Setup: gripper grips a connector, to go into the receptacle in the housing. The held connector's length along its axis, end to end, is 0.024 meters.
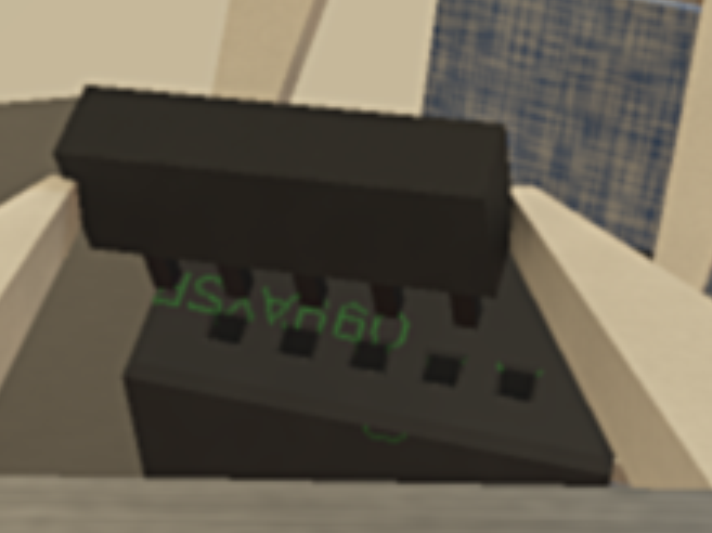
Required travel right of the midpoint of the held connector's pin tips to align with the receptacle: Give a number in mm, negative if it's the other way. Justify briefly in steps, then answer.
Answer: Leading end at (314, 298), receptacle at (369, 353)
Gap along the axis ≈ 12.3 mm
Pushed straight in, it lands at (318, 368)
Its miss has a component of 51.5 px left
Scale that way ≈ 9.32 px/mm
Offset = 51.5 / 9.32 = 5.5 mm
=> 5.5
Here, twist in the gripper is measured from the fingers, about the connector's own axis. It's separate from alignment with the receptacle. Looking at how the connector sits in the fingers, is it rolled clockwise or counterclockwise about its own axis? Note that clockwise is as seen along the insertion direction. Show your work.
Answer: Across its leading end, its midline runs from (157, 279) to (480, 319)
Square in the fingers, that would run from (148, 314) to (483, 283)
So it's rolled about 15° clockwise
=> clockwise
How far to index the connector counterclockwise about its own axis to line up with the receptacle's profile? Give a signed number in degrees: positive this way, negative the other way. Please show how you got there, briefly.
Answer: Across its leading end, its midline runs from (157, 279) to (480, 319)
Matched to the receptacle, that would run from (157, 280) to (480, 318)
So it's rolled about 1° clockwise
=> 1
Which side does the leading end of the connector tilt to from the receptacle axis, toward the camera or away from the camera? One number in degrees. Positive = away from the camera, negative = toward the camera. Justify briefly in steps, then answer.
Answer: Leading end at (314, 298)
20 mm back along its center line: (281, 166)
If it were straight, that would be at (306, 167)
The difference has a component of 2.9 px away from the camera
At about 8.07 px/mm, that's 2.9 / 8.07 = 0.4 mm
Its tail end leans asin(0.4 / 20) = 1° that way, so its leading end points toward the camera
=> -1
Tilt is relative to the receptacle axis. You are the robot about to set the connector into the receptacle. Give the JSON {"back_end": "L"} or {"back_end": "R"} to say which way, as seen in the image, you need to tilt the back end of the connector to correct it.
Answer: {"back_end": "R"}
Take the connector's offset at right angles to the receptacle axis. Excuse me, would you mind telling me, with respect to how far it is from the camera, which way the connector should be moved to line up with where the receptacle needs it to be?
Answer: Farther from the camera
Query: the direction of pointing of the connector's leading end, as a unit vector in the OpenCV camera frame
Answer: [0.15, 0.61, 0.78]
